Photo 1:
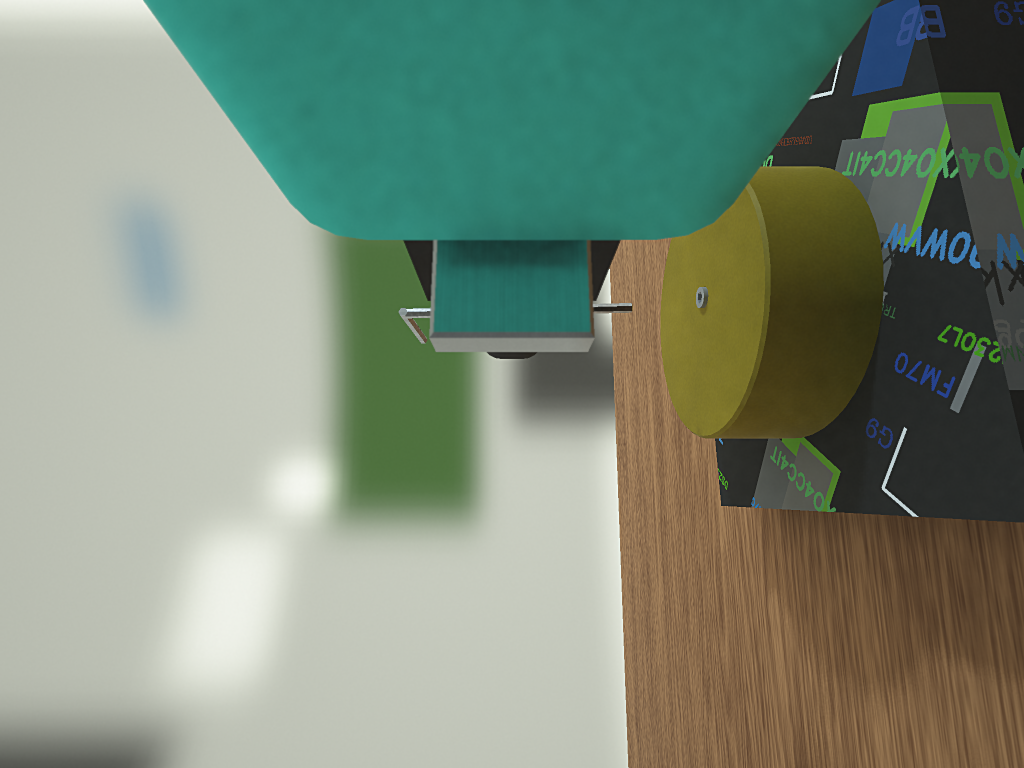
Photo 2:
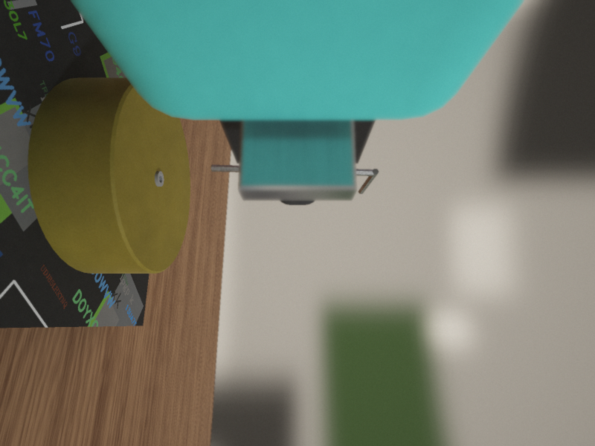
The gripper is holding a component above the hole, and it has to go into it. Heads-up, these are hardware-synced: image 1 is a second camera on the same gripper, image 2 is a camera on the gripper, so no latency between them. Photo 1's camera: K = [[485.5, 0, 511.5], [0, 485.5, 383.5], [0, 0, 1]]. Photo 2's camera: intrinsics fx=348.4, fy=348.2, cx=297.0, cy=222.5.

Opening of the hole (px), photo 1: (699, 297)
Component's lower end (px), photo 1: (631, 307)
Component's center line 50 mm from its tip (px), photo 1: (475, 311)
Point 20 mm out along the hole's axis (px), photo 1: (637, 297)
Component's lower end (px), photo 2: (211, 168)
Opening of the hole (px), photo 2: (160, 178)
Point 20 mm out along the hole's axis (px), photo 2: (205, 178)
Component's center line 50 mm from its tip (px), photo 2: (323, 171)
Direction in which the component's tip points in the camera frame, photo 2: [-1.00, -0.02, -0.07]
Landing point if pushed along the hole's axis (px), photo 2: (160, 168)
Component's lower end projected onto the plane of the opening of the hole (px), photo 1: (703, 307)

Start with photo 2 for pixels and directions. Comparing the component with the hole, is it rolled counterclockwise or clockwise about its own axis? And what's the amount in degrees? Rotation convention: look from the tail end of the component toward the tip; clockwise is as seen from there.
Can't tell exactly from this view: probably between 22 degrees clockwise and 11 degrees counterclockwise. A closer look or another angle would help.

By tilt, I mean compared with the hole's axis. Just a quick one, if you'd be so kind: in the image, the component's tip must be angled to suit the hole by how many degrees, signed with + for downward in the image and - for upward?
+2°

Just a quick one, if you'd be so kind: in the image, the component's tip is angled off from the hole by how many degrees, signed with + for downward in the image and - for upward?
-2°

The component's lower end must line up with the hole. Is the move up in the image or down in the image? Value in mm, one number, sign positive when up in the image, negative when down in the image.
-4.7

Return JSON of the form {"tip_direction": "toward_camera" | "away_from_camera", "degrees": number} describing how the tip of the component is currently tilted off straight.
{"tip_direction": "toward_camera", "degrees": 4}

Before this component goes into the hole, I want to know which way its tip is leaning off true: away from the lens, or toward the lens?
Toward the lens

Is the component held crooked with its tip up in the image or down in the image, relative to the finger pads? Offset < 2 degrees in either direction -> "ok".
ok

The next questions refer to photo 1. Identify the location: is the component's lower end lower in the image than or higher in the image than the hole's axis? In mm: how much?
Lower, 3.2 mm

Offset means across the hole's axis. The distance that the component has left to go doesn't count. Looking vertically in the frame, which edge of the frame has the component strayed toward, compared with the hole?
The bottom edge
